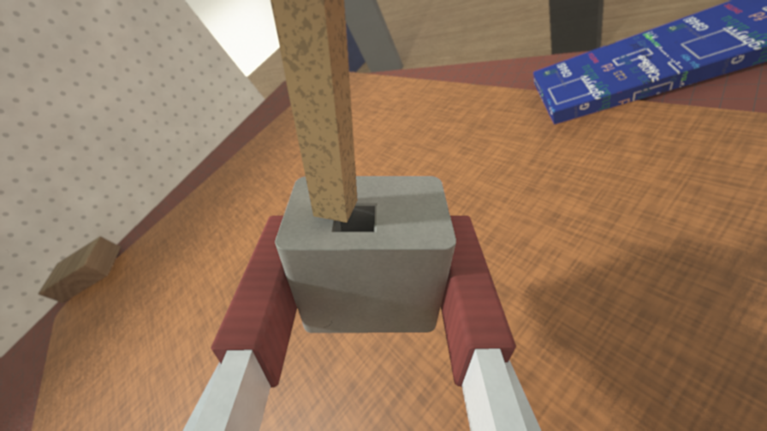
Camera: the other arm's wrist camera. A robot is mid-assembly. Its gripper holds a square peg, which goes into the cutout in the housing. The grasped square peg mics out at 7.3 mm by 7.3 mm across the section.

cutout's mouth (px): (355, 217)
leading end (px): (336, 208)
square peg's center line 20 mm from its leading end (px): (324, 120)
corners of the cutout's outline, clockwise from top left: (337, 204), (375, 204), (374, 230), (333, 230)
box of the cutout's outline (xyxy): [333, 204, 375, 230]
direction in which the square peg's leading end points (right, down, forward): [0.00, 0.74, 0.67]
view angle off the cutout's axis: 48°
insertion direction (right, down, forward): [0.00, 0.74, 0.67]
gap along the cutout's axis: 1 mm
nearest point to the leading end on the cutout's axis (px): (355, 212)
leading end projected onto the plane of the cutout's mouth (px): (336, 213)
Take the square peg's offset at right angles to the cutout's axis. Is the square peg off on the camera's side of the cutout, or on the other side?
the other side
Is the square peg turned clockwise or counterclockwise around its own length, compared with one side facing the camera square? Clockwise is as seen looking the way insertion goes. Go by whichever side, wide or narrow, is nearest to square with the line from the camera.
clockwise
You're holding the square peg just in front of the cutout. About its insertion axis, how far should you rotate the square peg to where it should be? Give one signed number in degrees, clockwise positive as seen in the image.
-14°
